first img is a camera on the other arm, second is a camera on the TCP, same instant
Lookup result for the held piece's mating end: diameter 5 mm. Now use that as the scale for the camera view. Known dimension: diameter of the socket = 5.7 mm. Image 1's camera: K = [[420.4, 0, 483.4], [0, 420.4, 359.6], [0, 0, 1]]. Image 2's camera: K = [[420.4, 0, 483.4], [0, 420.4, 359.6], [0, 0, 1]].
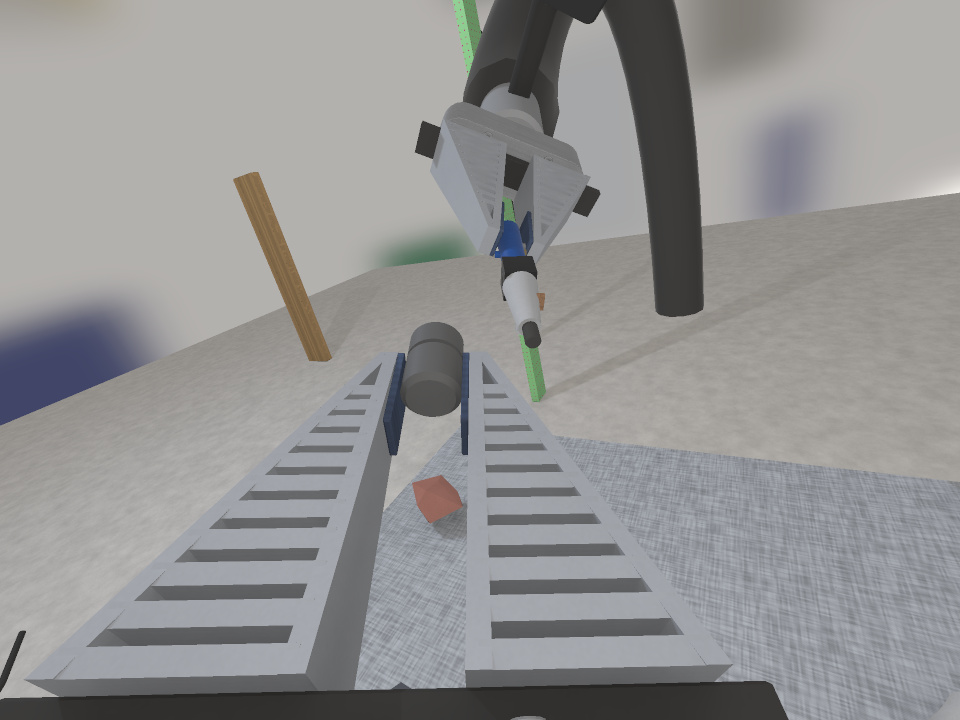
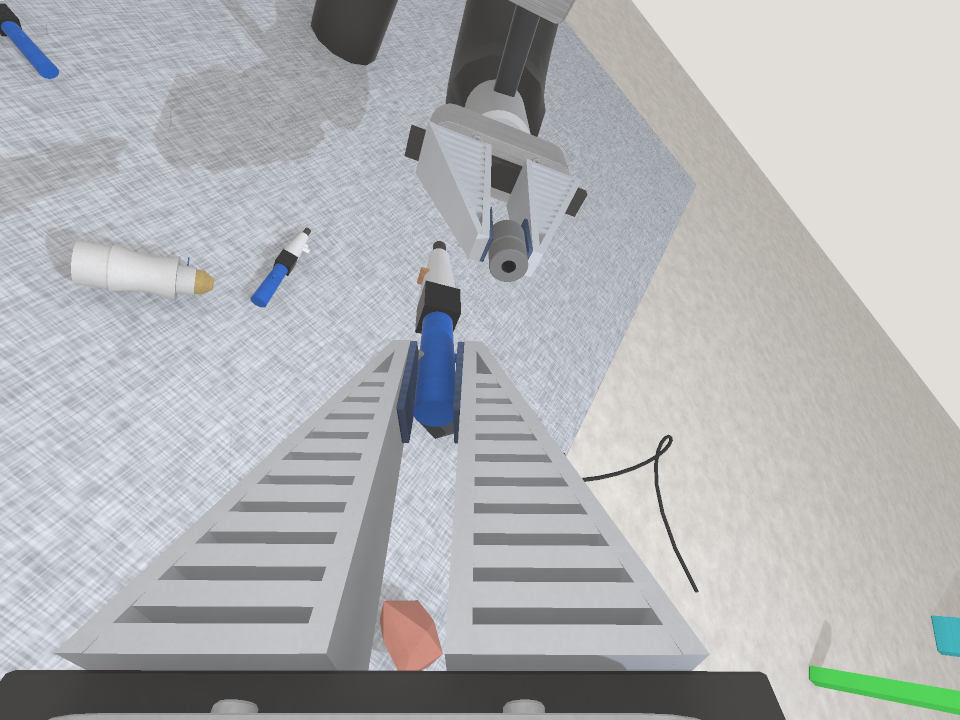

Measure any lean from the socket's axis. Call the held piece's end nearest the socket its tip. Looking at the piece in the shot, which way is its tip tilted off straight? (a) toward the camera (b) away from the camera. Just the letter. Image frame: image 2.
b
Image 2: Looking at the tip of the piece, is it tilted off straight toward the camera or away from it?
Away
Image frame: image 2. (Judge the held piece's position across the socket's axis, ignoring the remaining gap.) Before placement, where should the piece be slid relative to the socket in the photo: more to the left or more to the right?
It should be slid more to the right.
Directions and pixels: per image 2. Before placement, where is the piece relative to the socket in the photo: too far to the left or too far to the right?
It's too far to the left.
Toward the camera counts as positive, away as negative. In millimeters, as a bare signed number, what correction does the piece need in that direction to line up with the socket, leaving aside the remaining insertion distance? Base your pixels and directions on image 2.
-9
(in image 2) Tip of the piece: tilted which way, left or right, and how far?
3° to the left
